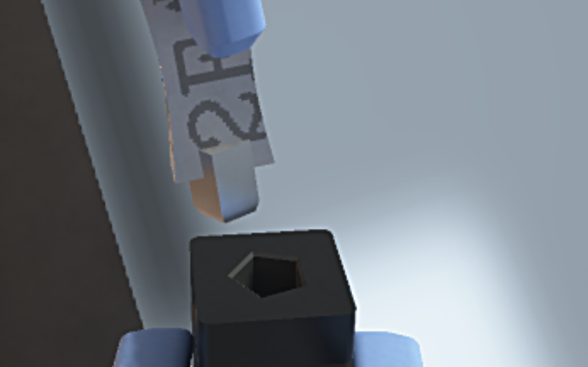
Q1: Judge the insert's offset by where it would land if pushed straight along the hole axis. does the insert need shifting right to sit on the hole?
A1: yes

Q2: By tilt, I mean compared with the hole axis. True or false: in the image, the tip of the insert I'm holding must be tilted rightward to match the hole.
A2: False

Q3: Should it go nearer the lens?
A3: No

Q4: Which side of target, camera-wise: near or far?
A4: Near.
